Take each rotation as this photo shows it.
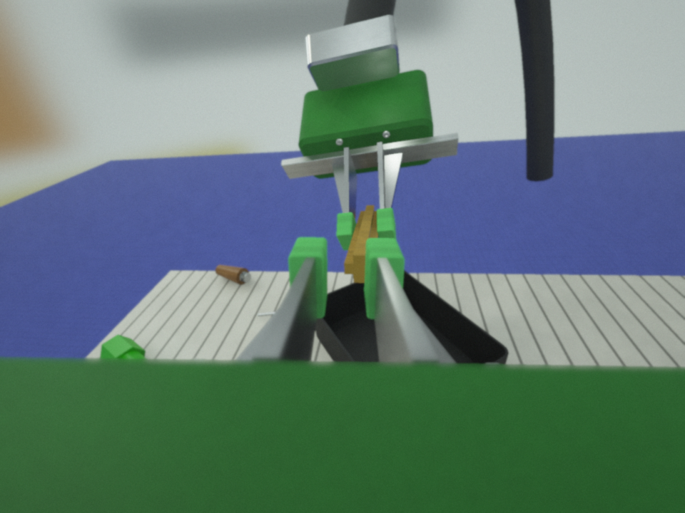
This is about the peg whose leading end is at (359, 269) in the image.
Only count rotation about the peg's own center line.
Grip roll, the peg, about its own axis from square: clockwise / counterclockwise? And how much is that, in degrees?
Clockwise, 8°
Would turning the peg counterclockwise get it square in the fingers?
Yes
